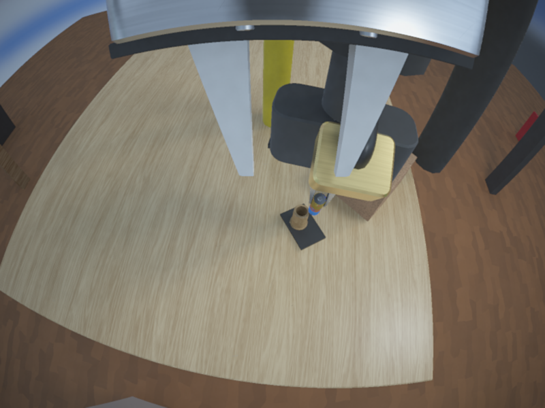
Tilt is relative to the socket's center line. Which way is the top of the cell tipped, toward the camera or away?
toward
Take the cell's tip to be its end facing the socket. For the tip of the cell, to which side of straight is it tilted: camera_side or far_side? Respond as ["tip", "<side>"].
["tip", "far_side"]
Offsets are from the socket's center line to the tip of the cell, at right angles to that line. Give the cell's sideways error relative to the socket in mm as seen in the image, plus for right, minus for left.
+14.6 mm
